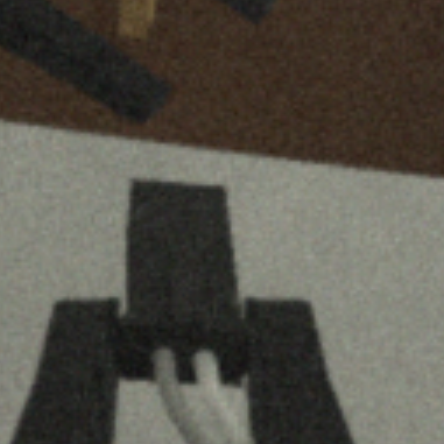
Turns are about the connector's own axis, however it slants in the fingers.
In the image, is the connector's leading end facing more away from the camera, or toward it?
away
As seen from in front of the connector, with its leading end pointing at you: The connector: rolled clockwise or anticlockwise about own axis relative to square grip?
anticlockwise
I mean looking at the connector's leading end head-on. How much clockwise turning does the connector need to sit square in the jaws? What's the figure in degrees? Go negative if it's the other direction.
6
